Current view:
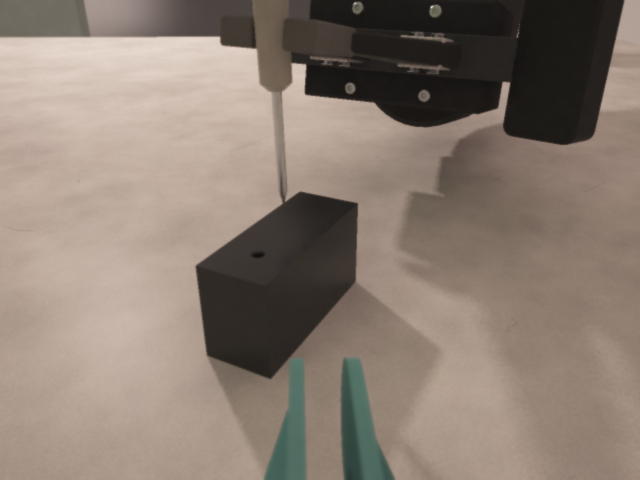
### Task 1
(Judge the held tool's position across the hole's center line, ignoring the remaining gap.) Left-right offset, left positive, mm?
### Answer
-8 mm
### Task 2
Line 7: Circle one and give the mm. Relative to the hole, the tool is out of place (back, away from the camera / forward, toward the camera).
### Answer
Back, away from the camera, 17 mm
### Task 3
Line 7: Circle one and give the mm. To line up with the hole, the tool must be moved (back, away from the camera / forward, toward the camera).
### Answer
Forward, toward the camera, 17 mm
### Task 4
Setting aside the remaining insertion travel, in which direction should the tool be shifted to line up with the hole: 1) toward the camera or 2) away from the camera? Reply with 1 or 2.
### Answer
1
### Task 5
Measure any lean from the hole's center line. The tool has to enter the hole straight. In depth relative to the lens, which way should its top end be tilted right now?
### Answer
Away from the lens
